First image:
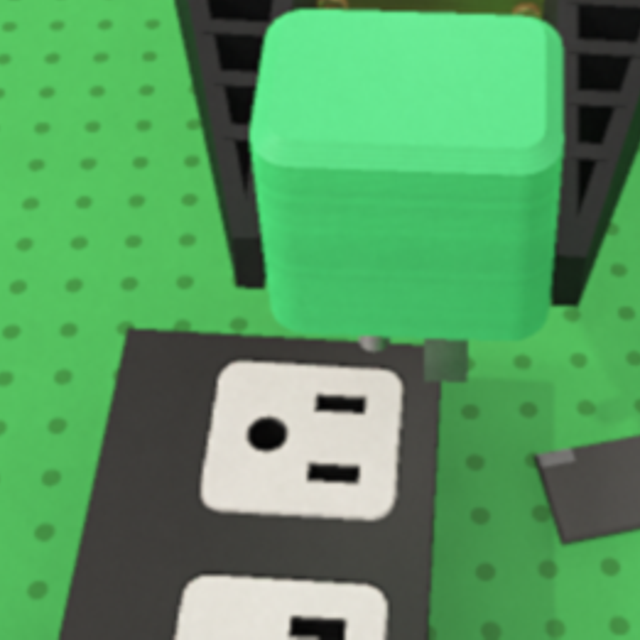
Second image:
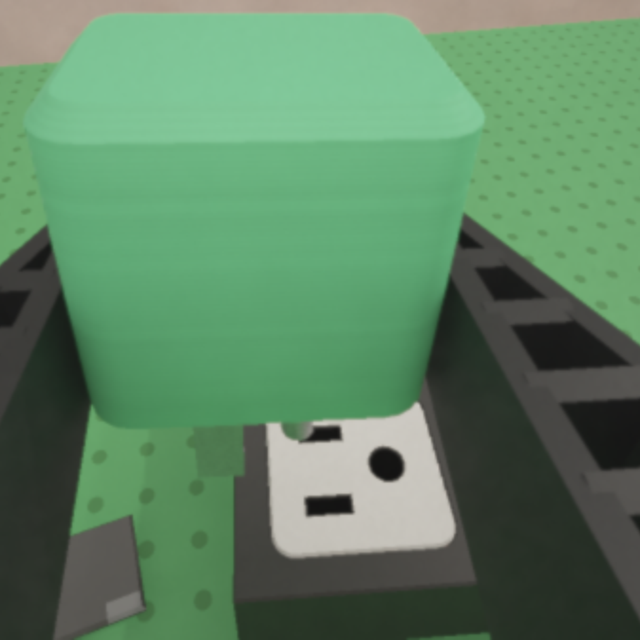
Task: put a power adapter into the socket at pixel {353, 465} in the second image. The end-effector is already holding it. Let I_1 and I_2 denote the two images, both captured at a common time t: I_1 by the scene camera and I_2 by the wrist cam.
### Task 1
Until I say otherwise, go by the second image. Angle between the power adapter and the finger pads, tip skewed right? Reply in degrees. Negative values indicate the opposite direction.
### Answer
-2

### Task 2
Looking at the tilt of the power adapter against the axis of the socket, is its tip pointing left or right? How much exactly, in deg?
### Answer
left, 1 degree

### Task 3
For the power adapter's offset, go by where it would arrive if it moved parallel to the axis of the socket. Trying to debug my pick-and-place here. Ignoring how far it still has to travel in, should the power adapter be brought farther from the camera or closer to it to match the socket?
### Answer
Farther

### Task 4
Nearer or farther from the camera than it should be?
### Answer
nearer

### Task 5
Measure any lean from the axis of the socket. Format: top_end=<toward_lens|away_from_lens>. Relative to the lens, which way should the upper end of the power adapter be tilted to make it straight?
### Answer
top_end=toward_lens

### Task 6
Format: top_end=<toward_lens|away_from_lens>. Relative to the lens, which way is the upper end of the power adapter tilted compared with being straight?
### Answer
top_end=away_from_lens

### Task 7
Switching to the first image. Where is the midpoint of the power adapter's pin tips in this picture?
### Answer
(413, 341)

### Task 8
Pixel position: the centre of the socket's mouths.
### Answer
(304, 436)

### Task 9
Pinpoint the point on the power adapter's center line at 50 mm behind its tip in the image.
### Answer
(410, 121)

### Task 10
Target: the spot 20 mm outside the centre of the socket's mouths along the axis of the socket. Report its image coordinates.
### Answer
(301, 360)

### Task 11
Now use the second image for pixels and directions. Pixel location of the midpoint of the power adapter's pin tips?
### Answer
(256, 430)

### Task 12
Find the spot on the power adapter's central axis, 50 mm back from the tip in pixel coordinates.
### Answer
(256, 130)

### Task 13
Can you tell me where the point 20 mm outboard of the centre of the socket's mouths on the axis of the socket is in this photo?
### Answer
(361, 398)

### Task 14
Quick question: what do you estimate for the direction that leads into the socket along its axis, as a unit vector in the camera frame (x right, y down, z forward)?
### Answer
[0.01, 0.81, 0.59]

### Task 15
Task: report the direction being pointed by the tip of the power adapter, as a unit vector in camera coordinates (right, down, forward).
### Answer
[-0.02, 0.84, 0.54]

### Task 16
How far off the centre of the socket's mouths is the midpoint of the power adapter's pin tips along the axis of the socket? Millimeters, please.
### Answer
20 mm

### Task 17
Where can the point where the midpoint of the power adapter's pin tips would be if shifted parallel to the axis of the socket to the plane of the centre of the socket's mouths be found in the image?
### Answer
(260, 497)

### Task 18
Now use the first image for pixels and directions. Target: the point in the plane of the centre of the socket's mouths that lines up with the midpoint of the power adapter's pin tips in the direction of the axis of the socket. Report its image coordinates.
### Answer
(410, 418)

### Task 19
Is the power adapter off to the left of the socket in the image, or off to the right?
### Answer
It's off to the right.

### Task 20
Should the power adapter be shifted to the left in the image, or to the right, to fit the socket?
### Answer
It should be shifted to the left.
